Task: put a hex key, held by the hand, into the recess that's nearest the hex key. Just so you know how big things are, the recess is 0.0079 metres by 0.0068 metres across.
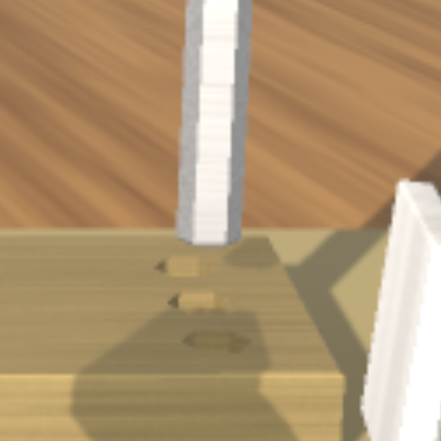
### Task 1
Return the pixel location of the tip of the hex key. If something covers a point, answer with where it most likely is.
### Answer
(208, 241)

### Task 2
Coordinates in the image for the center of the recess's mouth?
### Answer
(200, 302)

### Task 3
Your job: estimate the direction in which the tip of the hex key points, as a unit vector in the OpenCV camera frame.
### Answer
[-0.03, 0.98, 0.19]

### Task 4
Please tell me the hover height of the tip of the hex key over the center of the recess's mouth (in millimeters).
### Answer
7 mm

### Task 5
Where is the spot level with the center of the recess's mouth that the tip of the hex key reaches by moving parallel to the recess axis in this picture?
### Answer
(205, 297)

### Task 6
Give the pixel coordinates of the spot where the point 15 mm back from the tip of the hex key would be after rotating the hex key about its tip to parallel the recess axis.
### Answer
(214, 113)

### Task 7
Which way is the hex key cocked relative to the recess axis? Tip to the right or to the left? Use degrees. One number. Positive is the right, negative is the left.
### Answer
0

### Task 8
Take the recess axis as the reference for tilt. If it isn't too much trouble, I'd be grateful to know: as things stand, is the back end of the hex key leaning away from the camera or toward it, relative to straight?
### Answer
Away

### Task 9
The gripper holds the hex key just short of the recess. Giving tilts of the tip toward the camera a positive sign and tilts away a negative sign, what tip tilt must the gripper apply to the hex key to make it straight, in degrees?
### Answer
-6°

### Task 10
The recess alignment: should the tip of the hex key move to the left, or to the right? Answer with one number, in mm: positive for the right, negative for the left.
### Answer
-1

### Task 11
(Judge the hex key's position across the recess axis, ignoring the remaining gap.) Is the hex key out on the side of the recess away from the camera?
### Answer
Yes
